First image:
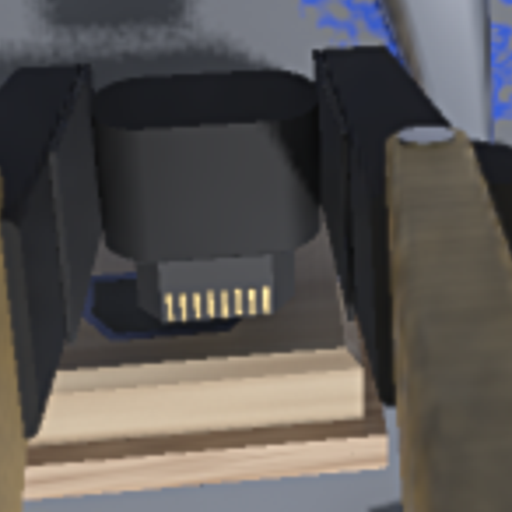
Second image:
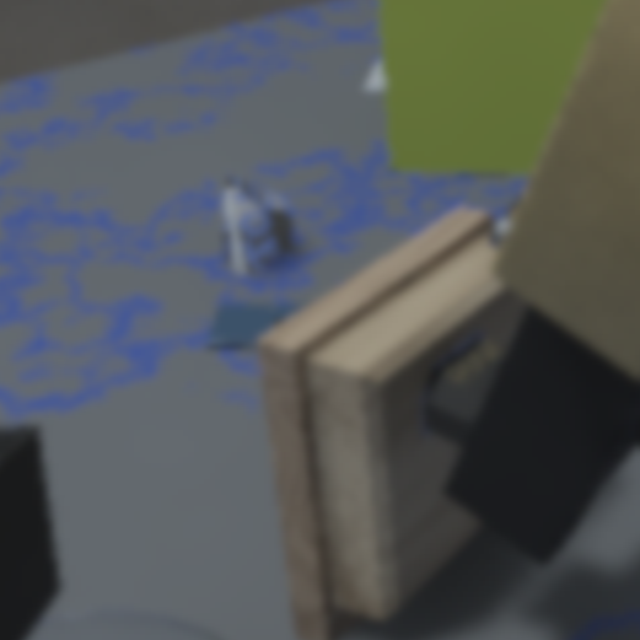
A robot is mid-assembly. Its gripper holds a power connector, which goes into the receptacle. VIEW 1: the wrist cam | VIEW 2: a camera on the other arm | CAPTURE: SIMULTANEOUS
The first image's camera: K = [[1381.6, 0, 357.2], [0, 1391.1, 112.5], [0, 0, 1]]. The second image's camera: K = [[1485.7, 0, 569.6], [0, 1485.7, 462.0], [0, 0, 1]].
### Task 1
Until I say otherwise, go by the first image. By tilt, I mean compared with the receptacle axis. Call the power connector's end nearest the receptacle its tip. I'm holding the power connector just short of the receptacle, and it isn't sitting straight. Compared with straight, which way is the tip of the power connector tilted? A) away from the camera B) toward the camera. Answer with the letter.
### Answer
B
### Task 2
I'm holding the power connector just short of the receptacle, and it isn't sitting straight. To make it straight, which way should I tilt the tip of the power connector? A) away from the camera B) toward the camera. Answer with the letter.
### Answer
A
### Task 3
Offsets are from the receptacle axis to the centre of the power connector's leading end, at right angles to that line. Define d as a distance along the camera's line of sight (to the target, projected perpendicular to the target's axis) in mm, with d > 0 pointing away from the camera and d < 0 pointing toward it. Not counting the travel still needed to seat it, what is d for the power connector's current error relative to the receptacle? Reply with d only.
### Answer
-4.2
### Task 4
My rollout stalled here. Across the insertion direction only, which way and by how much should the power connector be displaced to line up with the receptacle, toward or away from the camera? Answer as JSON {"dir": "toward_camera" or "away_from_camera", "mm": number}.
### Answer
{"dir": "away_from_camera", "mm": 4.2}
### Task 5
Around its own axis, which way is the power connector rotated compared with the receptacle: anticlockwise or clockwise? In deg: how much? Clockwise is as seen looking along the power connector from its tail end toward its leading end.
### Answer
1° anticlockwise
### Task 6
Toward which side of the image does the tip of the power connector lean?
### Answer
Left
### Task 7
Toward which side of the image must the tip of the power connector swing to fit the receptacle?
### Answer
Right
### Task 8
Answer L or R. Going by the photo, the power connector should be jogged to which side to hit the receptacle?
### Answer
L
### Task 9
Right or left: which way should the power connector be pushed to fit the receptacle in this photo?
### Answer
It should be pushed to the left.
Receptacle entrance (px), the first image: (169, 302)
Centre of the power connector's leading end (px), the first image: (217, 298)
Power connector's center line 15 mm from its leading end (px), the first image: (211, 190)
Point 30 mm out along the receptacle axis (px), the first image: (146, 113)
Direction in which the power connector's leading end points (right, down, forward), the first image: [0.00, 0.88, 0.48]
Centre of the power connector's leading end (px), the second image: (459, 378)
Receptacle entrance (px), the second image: (457, 378)
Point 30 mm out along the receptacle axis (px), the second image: (629, 422)
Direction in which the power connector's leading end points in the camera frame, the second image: [-0.86, -0.41, 0.31]
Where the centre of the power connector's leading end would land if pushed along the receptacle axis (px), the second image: (436, 372)
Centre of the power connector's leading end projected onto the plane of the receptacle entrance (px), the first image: (219, 322)
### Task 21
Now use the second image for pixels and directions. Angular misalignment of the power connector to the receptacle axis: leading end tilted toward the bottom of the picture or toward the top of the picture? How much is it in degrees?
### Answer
10° up
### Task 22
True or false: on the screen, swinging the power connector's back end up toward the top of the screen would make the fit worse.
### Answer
False
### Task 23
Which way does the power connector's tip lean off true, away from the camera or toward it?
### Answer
Toward
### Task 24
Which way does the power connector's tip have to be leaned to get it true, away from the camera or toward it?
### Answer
Away
